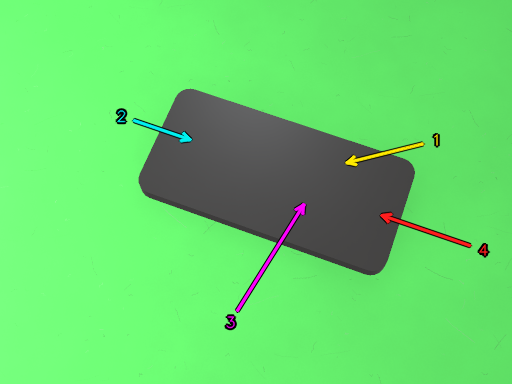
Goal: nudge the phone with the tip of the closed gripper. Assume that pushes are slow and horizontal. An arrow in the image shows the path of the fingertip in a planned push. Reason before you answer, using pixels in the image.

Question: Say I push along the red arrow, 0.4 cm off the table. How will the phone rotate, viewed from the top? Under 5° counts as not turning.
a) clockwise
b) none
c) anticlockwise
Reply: Center of mass: (276, 178)
Path: (469, 245) to (382, 215)
Looking along the push, its line passes 0.1 cm left of the center of mass.
That leaves almost no lever to turn it.
Answer: b
